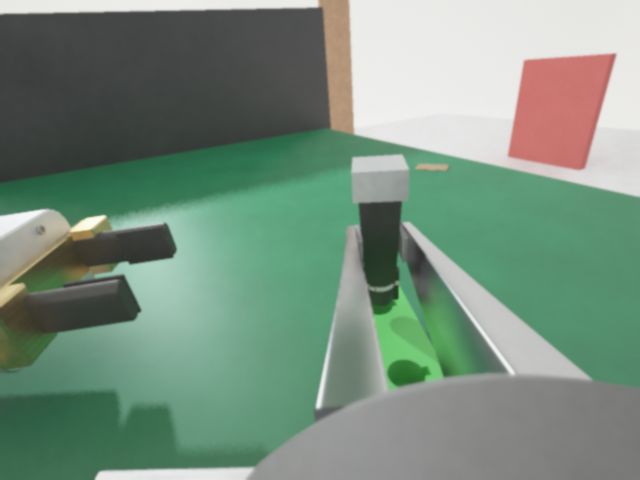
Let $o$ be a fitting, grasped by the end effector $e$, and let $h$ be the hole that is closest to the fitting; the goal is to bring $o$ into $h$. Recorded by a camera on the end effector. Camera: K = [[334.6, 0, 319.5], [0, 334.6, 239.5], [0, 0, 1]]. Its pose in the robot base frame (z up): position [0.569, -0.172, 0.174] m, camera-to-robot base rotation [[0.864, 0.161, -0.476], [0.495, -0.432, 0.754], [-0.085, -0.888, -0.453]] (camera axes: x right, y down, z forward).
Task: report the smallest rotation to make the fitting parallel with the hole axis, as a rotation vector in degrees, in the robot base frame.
[0, 0, 0]
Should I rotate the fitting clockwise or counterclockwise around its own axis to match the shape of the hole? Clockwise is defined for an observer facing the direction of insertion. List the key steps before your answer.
Across its tip, its midline runs from x=363, y=298 to x=395, y=297
Matched to the hole, that would run from x=363, y=300 to x=394, y=296
So it's rolled about 12° clockwise
Answer: Counterclockwise
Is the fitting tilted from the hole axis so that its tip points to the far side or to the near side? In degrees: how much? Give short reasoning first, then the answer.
If it were straight, the fitting would be seen about 53° from end-on
It's seen about 53° from end-on
Its upper end leans 53 - 53 = 0°
Answer: 0 degrees
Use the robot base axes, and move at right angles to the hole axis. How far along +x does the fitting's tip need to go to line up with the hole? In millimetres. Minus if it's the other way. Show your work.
Move right ≈ -0.7 mm, along [0.93, 0.36, 0.00]
Move to the far side ≈ 3.4 mm, along [-0.36, 0.93, 0.00]
x: -0.7 × 0.93 + 3.4 × -0.36 = -1.9 mm
Answer: -1.9
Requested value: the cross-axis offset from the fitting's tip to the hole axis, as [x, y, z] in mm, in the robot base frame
[-1.9, 2.9, 0.0]
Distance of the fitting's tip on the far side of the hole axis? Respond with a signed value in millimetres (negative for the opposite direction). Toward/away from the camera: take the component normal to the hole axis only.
-3.4
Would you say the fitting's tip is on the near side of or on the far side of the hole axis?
Near side
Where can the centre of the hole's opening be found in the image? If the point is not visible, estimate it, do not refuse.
x=377, y=305
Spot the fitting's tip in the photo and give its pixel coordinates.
x=379, y=298
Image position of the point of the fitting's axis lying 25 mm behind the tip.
x=379, y=255
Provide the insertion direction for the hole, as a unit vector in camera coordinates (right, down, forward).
[0.08, 0.89, 0.45]
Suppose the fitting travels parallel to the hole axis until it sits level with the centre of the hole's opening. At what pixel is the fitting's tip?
x=379, y=309
